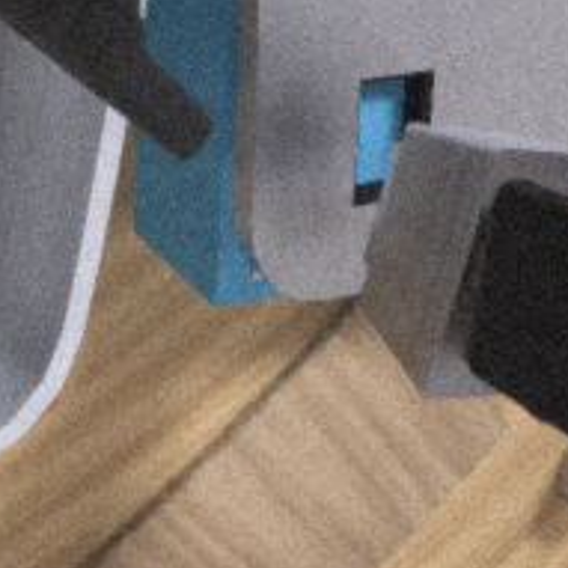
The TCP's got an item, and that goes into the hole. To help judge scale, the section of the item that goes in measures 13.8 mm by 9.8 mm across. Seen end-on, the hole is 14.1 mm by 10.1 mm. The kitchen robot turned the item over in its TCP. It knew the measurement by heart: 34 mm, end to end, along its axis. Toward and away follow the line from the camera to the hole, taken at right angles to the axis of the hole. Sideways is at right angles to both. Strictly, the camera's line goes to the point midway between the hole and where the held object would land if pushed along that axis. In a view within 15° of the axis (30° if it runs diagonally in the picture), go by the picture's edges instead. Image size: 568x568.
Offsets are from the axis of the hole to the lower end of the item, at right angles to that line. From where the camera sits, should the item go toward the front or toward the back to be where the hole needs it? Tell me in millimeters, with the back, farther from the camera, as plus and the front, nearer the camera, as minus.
+3 mm
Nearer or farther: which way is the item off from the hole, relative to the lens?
Nearer
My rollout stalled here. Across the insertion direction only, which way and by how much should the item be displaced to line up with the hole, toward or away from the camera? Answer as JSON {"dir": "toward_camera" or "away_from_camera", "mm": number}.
{"dir": "away_from_camera", "mm": 3}
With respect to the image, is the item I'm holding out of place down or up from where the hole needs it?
down
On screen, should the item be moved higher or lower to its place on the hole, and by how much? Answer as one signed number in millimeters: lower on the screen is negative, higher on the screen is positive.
+6 mm
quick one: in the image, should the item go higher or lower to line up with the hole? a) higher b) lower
a
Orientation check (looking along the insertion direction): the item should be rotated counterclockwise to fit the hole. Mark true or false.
True
